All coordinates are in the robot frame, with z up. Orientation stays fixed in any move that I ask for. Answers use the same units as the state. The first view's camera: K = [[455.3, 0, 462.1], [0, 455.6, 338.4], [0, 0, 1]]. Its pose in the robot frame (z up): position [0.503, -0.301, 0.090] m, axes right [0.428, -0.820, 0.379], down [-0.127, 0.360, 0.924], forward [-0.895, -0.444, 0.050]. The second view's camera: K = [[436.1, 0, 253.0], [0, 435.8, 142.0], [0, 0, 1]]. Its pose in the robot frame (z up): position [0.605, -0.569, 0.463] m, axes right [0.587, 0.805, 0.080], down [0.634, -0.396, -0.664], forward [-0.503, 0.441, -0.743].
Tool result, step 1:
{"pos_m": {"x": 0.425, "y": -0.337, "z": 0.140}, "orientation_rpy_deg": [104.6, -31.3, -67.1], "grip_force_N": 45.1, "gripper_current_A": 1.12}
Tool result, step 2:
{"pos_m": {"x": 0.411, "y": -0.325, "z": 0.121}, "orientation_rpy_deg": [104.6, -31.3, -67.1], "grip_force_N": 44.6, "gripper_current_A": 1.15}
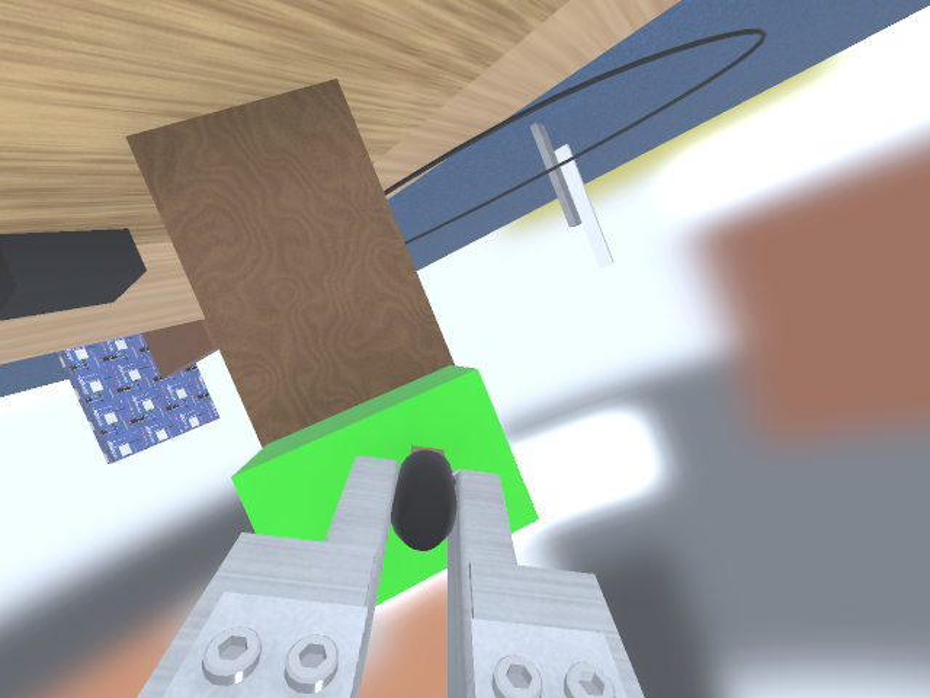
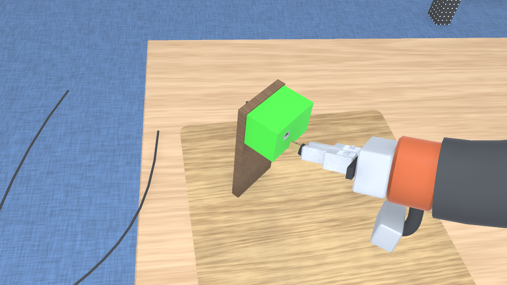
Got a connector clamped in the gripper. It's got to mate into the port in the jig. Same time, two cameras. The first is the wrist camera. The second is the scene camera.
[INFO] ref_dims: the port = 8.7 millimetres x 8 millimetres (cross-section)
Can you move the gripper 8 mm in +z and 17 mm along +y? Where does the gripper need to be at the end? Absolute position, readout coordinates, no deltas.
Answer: {"x": 0.411, "y": -0.308, "z": 0.129}
